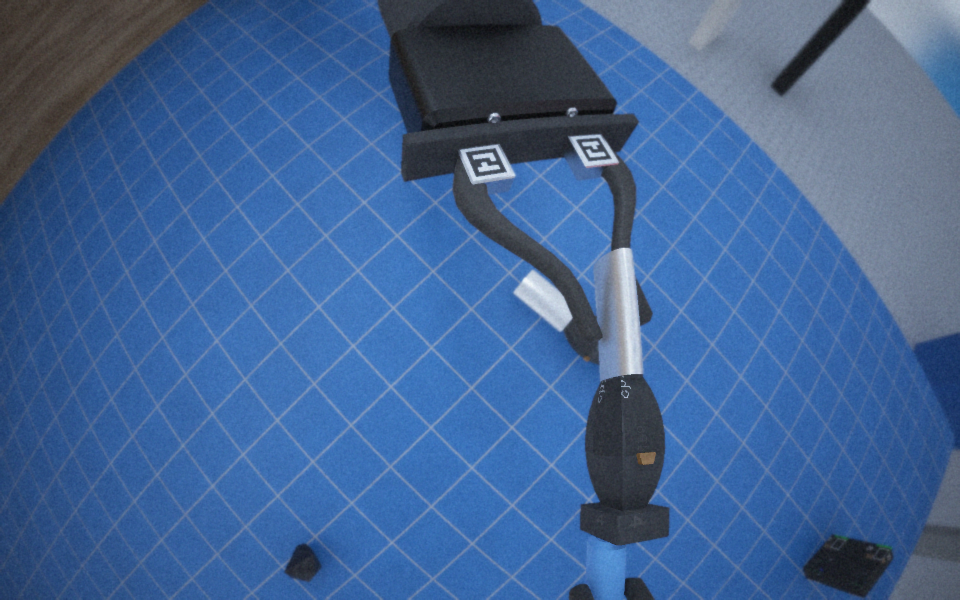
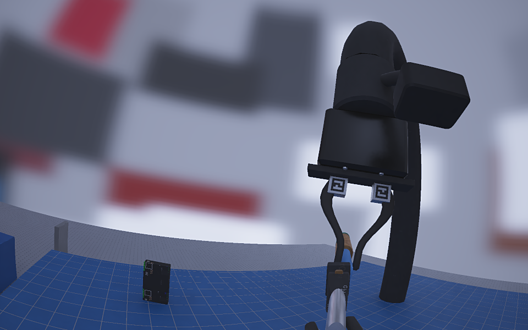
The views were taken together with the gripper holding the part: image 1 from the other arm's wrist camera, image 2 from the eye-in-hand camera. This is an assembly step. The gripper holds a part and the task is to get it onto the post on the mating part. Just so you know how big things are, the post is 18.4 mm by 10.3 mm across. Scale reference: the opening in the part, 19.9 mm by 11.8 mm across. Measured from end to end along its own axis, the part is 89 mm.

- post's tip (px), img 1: x=606, y=536
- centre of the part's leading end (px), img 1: x=622, y=533
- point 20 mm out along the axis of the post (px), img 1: x=607, y=473
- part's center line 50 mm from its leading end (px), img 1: x=620, y=376
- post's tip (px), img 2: x=345, y=276
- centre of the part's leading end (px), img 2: x=338, y=277
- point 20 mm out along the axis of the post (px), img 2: x=346, y=285
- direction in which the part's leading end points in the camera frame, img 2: [0.30, 0.11, 0.95]
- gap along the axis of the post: 0.1 mm
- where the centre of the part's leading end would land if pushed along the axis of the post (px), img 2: x=338, y=277
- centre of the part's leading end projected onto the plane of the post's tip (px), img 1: x=622, y=534
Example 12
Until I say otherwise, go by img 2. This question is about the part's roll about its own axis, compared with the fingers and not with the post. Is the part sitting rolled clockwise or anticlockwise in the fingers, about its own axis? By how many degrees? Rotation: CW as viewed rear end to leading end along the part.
clockwise, 1 degree
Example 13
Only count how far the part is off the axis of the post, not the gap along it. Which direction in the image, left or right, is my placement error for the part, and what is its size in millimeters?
Left, 6.0 mm
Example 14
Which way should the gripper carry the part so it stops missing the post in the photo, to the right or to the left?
It should carry it to the right.
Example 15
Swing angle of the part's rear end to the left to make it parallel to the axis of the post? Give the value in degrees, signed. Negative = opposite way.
0
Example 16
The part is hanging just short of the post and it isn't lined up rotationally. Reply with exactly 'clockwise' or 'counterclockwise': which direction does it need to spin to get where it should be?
clockwise
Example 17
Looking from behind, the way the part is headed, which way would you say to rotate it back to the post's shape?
Clockwise.
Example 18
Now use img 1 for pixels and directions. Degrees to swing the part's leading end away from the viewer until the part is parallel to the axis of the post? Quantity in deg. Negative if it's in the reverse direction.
0
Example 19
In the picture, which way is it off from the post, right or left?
right
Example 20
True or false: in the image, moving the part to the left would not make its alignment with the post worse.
True
